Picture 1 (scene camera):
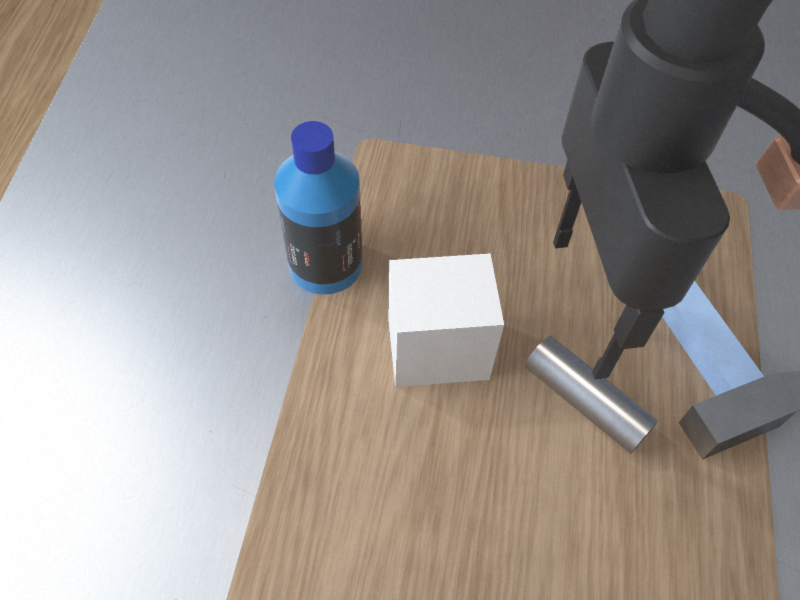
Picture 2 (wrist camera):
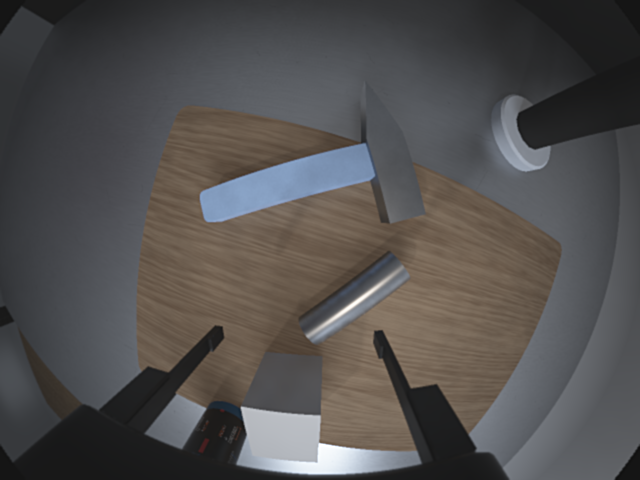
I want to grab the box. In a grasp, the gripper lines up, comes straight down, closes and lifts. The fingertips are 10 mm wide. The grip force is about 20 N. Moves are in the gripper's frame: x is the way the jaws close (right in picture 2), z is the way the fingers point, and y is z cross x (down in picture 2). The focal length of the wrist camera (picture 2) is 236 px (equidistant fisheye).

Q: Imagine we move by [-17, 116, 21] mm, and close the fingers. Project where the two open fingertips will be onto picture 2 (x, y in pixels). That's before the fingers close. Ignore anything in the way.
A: [237, 418] and [339, 426]

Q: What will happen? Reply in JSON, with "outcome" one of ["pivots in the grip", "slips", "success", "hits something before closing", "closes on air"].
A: {"outcome": "success"}

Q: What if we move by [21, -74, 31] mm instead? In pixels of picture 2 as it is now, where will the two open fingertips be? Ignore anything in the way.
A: [259, 222] and [397, 221]

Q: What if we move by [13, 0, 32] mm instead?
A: [254, 315] and [382, 316]
